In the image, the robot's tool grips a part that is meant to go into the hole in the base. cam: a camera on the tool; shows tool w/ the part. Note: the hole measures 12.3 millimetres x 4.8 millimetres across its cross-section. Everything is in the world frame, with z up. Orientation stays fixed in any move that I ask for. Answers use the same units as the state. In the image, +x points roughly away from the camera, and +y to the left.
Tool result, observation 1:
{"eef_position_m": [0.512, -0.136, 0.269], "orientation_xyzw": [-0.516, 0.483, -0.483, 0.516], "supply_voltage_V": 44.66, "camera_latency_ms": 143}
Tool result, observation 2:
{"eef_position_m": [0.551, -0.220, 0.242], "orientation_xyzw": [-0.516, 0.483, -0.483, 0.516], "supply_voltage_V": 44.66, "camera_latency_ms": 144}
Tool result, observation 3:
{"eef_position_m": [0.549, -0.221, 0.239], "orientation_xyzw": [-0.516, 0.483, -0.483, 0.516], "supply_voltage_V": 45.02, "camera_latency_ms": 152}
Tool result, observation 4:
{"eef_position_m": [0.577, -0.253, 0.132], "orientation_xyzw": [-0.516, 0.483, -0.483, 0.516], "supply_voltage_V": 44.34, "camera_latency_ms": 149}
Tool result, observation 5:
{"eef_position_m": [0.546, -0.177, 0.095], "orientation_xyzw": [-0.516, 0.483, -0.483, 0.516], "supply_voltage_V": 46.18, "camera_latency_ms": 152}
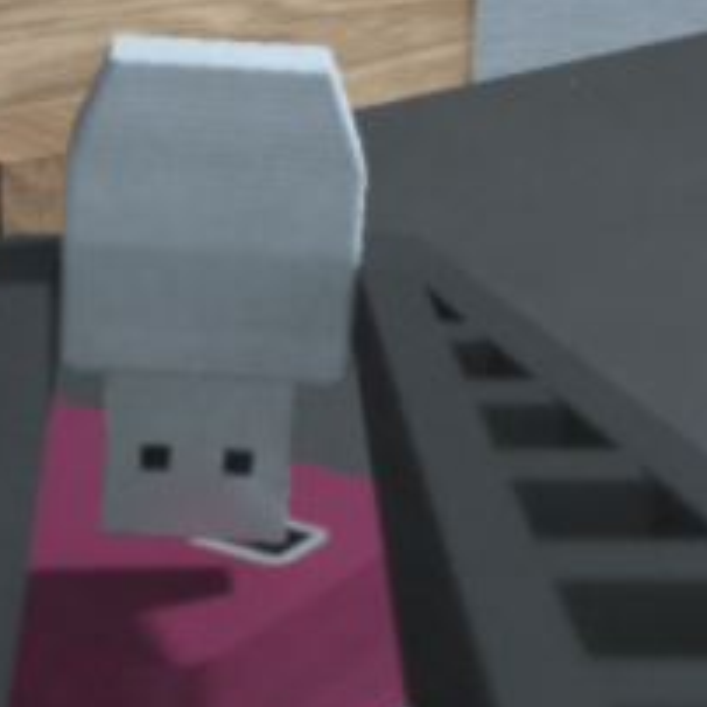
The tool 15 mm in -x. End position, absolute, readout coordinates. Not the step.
[0.531, -0.177, 0.095]
